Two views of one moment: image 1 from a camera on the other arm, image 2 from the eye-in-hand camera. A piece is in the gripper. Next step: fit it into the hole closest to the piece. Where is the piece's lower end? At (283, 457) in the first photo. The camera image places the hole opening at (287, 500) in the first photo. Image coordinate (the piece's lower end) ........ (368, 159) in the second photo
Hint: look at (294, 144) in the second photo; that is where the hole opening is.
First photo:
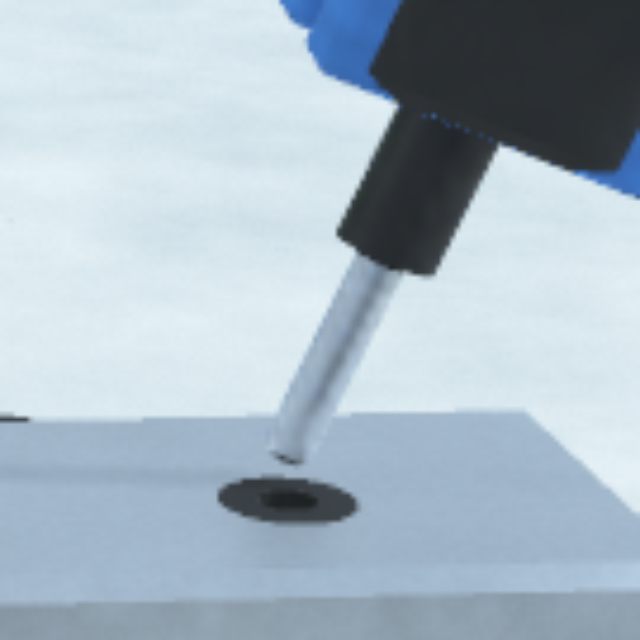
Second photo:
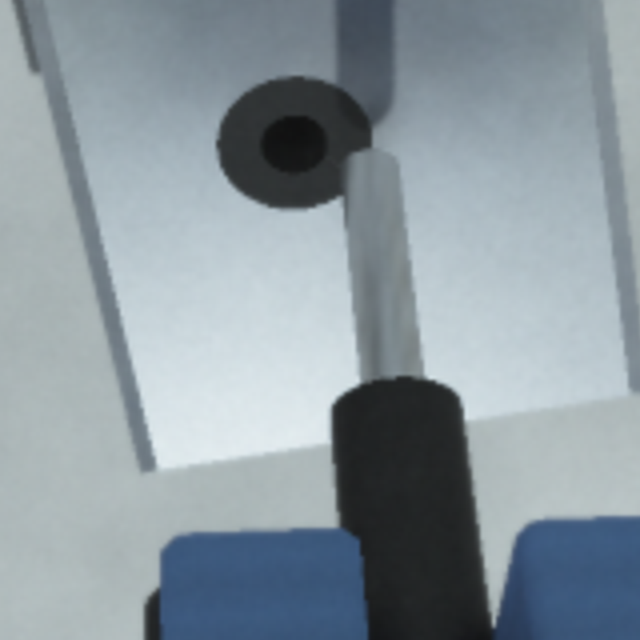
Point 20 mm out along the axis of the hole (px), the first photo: (304, 252)
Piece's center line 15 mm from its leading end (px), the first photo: (367, 288)
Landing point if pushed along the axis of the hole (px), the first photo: (282, 479)
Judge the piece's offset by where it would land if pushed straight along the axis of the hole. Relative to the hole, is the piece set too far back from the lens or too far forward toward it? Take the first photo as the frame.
Too far back from the lens, 4.8 mm.
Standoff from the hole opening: 1.9 mm
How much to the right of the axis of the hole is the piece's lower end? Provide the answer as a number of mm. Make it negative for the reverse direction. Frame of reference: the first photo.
-0.5
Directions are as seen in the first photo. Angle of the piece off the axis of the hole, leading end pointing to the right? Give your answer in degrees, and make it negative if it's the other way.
-21
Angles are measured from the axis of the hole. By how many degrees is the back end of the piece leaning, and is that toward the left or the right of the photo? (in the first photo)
21°, toward the right.
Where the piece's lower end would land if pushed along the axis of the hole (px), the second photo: (366, 144)
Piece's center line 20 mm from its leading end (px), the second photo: (399, 442)
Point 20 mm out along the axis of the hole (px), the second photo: (313, 337)
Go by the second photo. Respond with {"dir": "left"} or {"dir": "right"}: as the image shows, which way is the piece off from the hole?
{"dir": "right"}
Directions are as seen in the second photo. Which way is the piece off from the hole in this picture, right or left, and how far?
Right, 4.8 mm
